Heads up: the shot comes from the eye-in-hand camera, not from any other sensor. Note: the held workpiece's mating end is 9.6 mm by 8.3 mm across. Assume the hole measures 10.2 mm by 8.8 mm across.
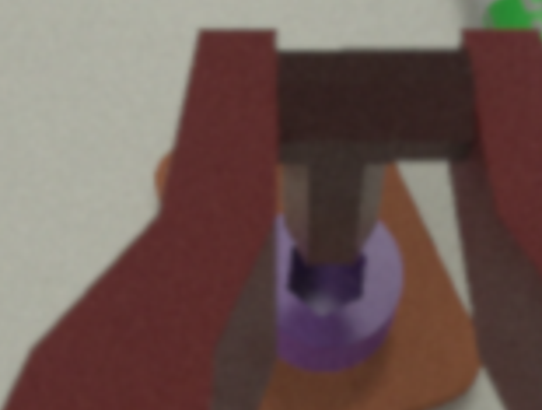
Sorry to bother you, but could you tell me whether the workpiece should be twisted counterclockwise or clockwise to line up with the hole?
Counterclockwise
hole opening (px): (326, 272)
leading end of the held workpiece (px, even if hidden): (330, 227)
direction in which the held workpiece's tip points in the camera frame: [0.02, 0.37, 0.93]
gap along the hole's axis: 16 mm
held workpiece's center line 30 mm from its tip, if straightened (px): (340, 113)
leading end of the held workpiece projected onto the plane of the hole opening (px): (325, 271)
